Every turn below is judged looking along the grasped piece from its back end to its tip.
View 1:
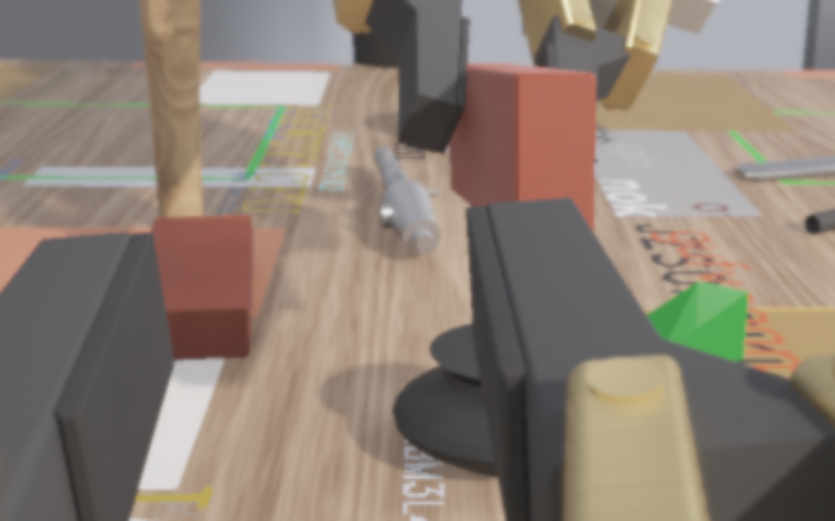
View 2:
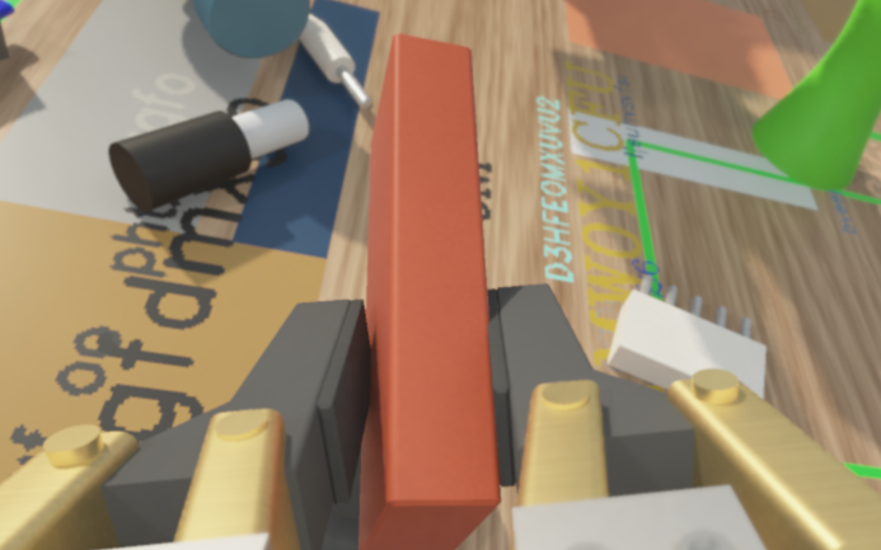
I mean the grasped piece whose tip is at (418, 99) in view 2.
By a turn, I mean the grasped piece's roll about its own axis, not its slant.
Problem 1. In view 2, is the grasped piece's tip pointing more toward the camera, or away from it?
Away
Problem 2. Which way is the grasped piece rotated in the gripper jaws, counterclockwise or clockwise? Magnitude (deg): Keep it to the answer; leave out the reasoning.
Clockwise, 17°
